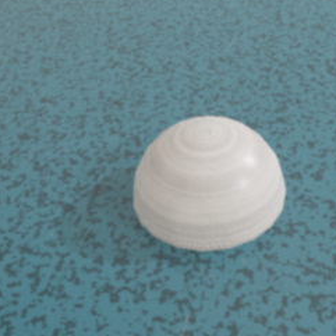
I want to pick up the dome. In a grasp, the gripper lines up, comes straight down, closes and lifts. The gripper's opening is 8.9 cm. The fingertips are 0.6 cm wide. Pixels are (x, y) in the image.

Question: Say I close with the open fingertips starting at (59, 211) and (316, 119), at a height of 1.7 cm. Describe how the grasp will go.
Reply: It slips out of the fingers as they lift.
